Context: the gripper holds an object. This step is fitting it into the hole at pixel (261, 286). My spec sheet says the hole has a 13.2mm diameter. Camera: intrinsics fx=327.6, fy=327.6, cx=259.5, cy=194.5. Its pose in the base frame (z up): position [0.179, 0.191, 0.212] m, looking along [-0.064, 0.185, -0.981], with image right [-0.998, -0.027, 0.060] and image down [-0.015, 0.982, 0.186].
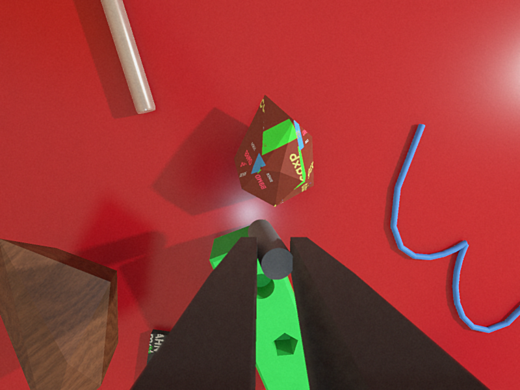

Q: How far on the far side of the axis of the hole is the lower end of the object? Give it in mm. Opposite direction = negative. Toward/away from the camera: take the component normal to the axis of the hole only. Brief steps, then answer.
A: Tip at (260, 231), hole at (261, 286)
Gap along the axis ≈ 1.8 mm
Pushed straight in, it lands at (260, 230)
Its miss has a component of 55.4 px toward the camera
Scale that way ≈ 1.98 px/mm
Offset = 55.4 / 1.98 = 28.0 mm
So: -28.0
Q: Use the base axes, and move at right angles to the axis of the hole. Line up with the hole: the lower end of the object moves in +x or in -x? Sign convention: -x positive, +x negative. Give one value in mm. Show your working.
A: Move right ≈ -3.9 mm, along [-0.98, -0.18, 0.00]
Move away from the camera ≈ 28.0 mm, along [-0.18, 0.98, 0.00]
x: -3.9 × -0.98 + 28.0 × -0.18 = -1.2 mm
So: 1.2
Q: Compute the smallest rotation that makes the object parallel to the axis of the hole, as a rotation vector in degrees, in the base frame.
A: [0, 5, 0]
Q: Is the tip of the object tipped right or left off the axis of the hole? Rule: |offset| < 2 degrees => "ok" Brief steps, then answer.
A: Tip at (260, 231)
30 mm back along its center line: (272, 254)
If it were straight, that would be at (265, 255)
The difference has a component of 7.4 px right
At about 2.67 px/mm, that's 7.4 / 2.67 = 2.8 mm
Its rear end leans asin(2.8 / 30) = 5° that way, so its tip points left
So: left
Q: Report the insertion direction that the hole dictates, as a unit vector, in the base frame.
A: [0.00, 0.00, -1.00]
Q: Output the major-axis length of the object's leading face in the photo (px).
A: 25 px
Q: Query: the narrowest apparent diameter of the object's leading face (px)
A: 24 px
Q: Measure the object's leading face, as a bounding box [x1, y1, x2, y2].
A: [247, 219, 272, 243]
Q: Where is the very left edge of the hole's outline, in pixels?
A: (247, 288)
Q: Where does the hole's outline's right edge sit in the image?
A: (274, 284)
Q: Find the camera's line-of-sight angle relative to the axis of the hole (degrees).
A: 27 degrees
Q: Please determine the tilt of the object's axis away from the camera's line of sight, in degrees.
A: 19 degrees
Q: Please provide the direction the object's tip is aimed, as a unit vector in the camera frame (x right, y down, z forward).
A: [-0.15, -0.18, 0.97]
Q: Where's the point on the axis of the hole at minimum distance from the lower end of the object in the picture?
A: (261, 288)
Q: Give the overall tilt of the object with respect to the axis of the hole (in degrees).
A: 5 degrees
